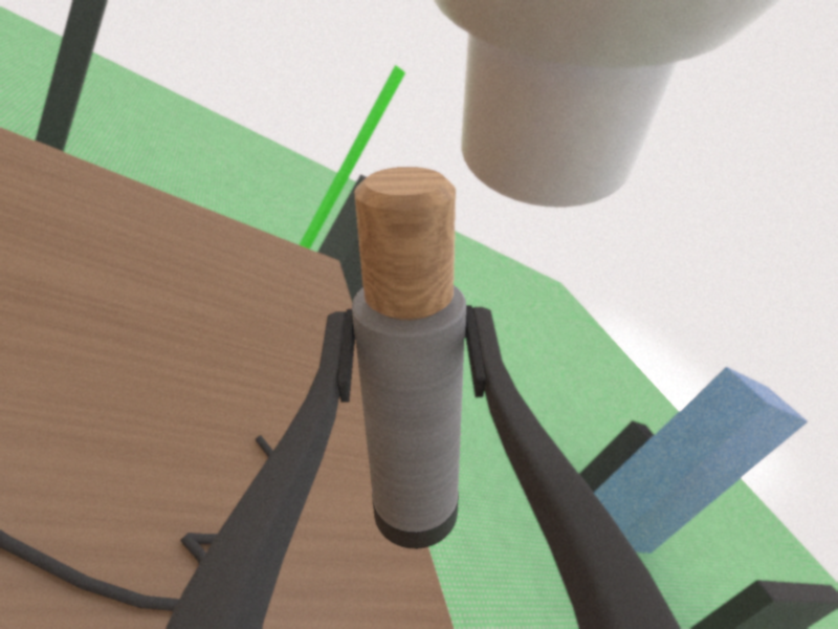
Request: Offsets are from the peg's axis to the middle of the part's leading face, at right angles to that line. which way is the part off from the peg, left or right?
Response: right

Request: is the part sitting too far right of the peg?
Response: yes

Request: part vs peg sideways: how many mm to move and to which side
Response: 22.7 mm, left

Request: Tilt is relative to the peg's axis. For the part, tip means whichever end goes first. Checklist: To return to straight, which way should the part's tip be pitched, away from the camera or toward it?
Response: The tip should be pitched 21° toward the camera.

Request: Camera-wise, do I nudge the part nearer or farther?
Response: farther

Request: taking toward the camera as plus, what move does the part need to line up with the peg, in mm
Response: -16.7 mm
